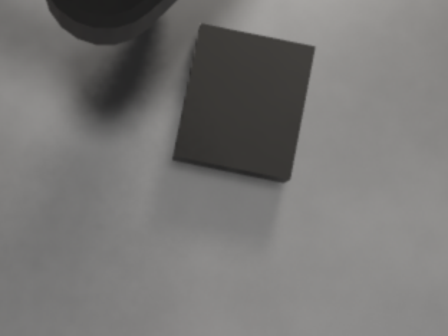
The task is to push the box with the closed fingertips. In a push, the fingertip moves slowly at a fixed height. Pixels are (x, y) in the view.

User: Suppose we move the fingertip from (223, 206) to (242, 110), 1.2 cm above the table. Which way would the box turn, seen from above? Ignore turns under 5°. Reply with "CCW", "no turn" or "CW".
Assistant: no turn
